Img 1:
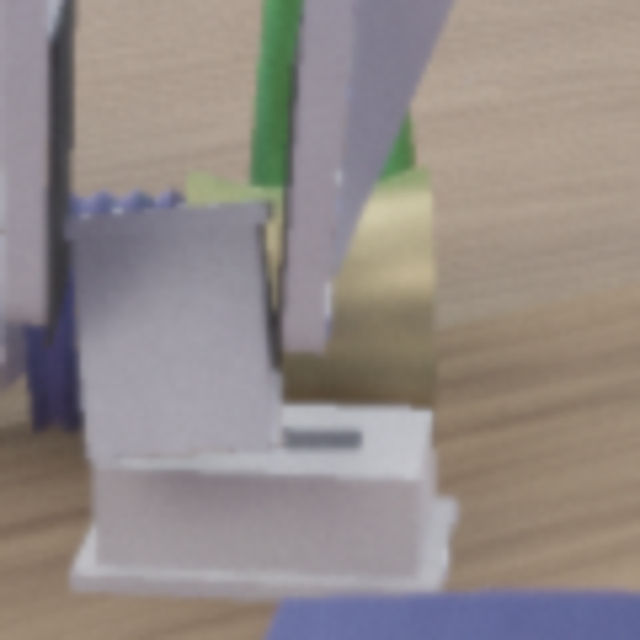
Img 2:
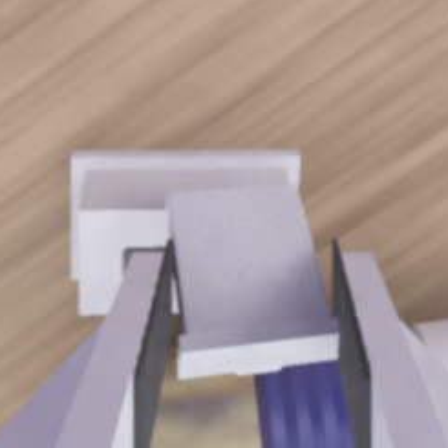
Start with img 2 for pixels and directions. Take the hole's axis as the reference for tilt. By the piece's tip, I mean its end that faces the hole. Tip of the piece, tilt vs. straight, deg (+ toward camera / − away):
17°
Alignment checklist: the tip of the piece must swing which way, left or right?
right
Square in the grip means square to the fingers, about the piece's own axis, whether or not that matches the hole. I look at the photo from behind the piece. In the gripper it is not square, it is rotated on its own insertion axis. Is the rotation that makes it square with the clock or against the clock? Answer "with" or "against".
against
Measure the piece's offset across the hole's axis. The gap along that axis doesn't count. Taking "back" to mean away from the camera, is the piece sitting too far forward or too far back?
too far forward
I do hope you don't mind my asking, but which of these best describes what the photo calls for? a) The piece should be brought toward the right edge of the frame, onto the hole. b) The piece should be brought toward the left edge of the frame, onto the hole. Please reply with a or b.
b
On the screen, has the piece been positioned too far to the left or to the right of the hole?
It has been positioned too far to the right.
